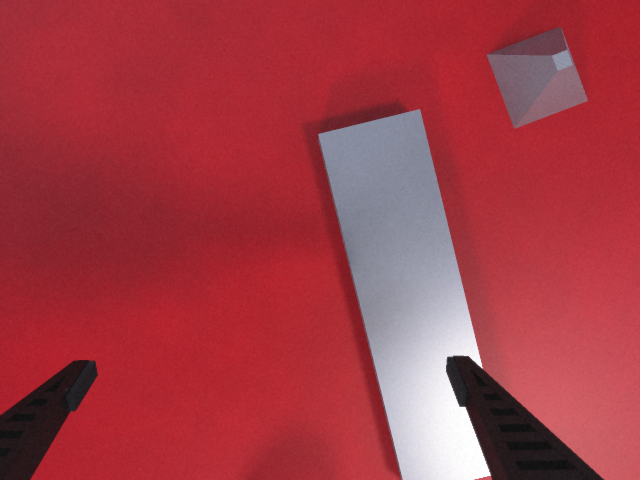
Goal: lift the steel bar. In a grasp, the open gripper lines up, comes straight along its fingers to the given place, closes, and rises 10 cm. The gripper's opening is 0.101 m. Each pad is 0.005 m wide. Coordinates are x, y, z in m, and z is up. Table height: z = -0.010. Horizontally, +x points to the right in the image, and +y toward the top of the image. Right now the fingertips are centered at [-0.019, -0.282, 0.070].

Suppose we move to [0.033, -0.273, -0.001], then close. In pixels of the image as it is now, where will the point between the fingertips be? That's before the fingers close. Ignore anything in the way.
[408, 302]

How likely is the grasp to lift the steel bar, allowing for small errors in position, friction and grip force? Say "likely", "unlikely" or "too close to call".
likely

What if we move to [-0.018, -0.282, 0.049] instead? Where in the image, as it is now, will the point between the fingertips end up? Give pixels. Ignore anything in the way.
[278, 350]

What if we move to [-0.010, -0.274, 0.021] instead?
[306, 314]

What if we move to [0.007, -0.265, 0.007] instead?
[349, 285]

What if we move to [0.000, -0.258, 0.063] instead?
[334, 278]

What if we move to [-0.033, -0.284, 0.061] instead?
[227, 362]

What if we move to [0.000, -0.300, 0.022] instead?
[331, 382]

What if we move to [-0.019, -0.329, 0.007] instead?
[284, 443]

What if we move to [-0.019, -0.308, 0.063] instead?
[273, 444]
